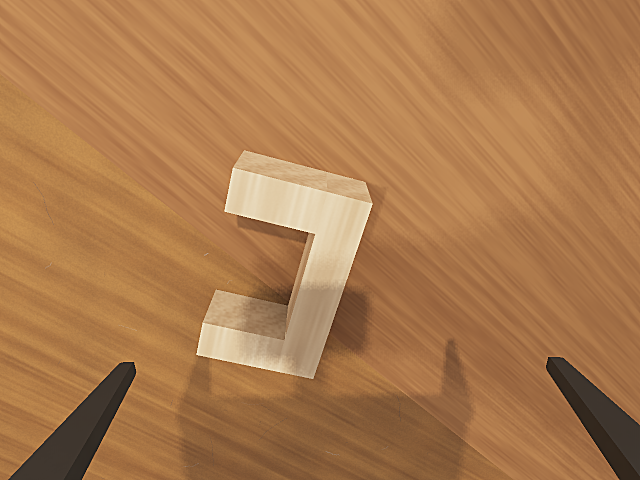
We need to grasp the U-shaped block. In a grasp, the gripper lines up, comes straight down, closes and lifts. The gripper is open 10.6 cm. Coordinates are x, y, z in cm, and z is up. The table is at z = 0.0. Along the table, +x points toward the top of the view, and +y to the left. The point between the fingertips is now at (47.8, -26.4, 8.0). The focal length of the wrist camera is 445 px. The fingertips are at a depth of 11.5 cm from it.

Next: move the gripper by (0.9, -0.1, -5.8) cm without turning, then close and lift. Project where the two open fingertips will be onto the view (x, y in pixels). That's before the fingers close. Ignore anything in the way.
(193, 239) and (481, 236)

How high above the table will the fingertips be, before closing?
2.2 cm

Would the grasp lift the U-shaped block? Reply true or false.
true
